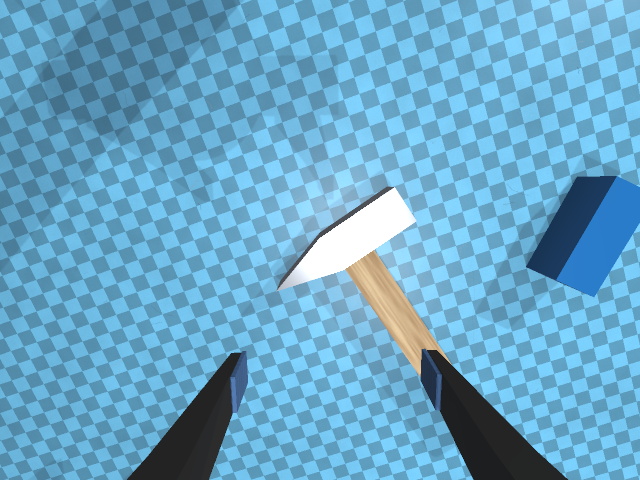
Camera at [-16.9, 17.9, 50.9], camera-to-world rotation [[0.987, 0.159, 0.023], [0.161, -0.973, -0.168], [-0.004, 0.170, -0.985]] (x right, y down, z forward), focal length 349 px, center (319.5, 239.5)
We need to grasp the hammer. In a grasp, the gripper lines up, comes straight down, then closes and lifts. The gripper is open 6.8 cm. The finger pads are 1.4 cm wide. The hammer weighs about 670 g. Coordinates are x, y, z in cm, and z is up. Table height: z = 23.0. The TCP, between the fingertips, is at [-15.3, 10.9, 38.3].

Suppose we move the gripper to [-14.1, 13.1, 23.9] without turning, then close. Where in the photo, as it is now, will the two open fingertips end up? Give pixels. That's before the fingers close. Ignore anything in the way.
[303, 247] and [389, 246]

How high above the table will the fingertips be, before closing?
0.9 cm

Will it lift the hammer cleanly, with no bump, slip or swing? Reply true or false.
false
